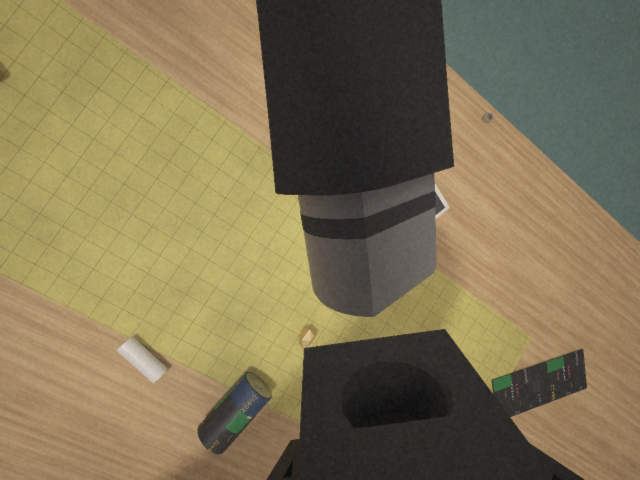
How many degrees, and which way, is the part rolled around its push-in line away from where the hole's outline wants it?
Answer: 42° counterclockwise.
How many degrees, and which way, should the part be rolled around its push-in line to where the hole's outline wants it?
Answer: 42° clockwise.
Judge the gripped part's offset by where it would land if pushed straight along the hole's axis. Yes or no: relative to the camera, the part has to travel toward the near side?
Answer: No
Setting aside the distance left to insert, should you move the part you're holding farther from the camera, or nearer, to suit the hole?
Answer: Farther
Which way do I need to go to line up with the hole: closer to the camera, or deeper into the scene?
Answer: Deeper into the scene.
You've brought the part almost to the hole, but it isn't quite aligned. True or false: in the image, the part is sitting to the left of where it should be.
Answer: True
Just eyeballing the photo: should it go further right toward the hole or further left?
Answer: It should go further right.
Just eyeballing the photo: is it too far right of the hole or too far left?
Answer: It's too far left.
